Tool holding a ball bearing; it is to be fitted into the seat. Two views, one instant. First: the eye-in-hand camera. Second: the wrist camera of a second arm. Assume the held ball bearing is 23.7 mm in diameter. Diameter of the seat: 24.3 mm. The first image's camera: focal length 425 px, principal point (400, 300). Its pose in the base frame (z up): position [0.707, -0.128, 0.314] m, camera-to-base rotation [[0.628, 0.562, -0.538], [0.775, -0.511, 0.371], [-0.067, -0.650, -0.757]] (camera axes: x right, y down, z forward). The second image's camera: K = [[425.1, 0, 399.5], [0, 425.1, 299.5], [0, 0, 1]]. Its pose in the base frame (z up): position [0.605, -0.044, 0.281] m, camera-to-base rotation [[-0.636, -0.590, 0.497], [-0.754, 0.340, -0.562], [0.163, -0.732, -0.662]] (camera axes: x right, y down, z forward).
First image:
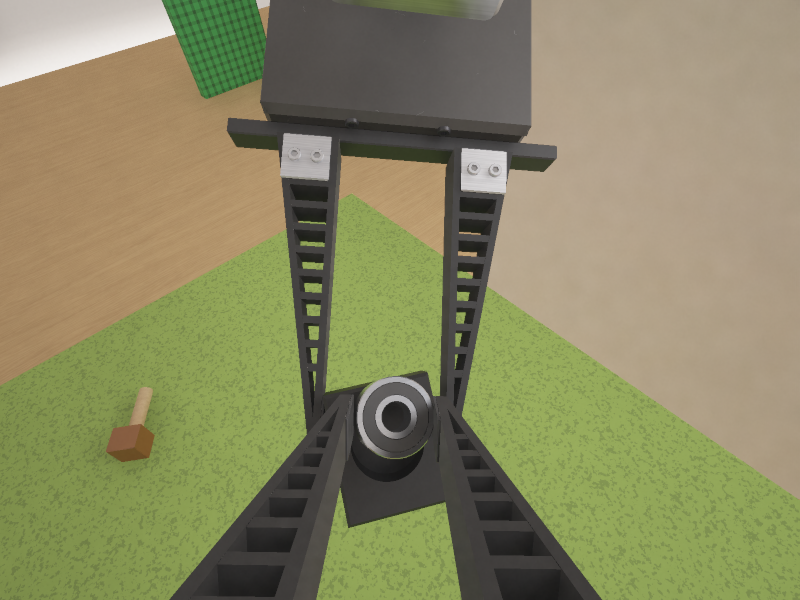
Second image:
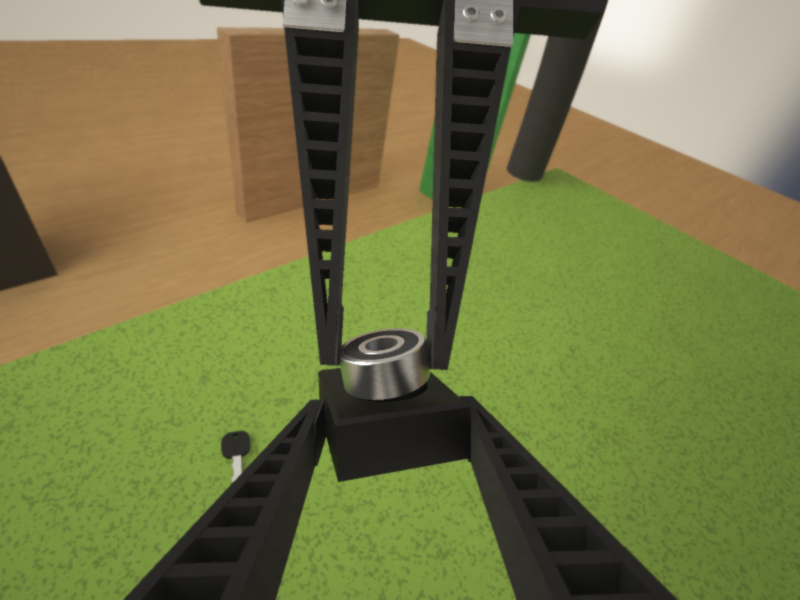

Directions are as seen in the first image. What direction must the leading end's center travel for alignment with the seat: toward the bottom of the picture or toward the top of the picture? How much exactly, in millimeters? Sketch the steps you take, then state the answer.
Leading end at (389, 415), seat at (387, 443)
Gap along the axis ≈ 6.0 mm
Pushed straight in, it lands at (388, 413)
Its miss has a component of 30.0 px toward the top of the picture
Scale that way ≈ 3.13 px/mm
Offset = 30.0 / 3.13 = 9.6 mm
Final answer: down, 9.6 mm
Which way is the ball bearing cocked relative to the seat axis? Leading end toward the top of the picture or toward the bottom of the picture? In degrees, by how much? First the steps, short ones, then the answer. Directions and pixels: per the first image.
Leading end at (389, 415)
10 mm back along its center line: (396, 416)
If it were straight, that would be at (392, 420)
The difference has a component of 3.7 px toward the top of the picture
At about 3.49 px/mm, that's 3.7 / 3.49 = 1.1 mm
Its tail end leans asin(1.1 / 10) = 6° that way, so its leading end points toward the bottom of the picture
Final answer: down, 6°
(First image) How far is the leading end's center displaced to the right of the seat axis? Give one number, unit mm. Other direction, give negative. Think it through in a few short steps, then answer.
Leading end at (389, 415), seat at (387, 443)
Gap along the axis ≈ 6.0 mm
Pushed straight in, it lands at (388, 413)
Its miss has a component of 0.9 px to the right
Scale that way ≈ 3.03 px/mm
Offset = 0.9 / 3.03 = 0.3 mm
Final answer: +0.3
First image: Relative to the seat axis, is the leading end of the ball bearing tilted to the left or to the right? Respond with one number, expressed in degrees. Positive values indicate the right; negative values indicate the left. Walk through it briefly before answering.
Leading end at (389, 415)
10 mm back along its center line: (396, 416)
If it were straight, that would be at (392, 420)
The difference has a component of 4.4 px to the right
At about 3.39 px/mm, that's 4.4 / 3.39 = 1.3 mm
Its tail end leans asin(1.3 / 10) = 7° that way, so its leading end points to the left
Final answer: -7
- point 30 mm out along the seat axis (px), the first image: (394, 467)
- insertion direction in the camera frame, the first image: [-0.09, 0.13, 0.99]
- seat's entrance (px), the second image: (387, 385)
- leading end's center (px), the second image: (386, 377)
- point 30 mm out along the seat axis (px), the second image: (384, 286)
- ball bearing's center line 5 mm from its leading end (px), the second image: (384, 360)
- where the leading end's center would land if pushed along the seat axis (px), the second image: (387, 398)
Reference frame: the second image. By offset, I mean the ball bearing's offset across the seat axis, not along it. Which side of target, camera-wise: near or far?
Near.
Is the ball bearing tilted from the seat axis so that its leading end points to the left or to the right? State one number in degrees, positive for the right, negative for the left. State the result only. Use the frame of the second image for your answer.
+7
